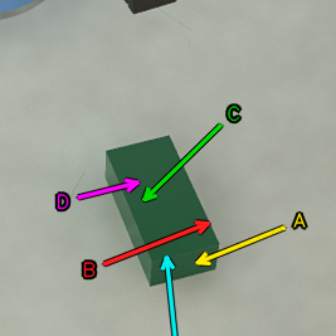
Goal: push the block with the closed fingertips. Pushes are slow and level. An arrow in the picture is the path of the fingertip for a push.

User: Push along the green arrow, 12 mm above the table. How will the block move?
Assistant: It slides, and turns counterclockwise by about 35° (seen from above).
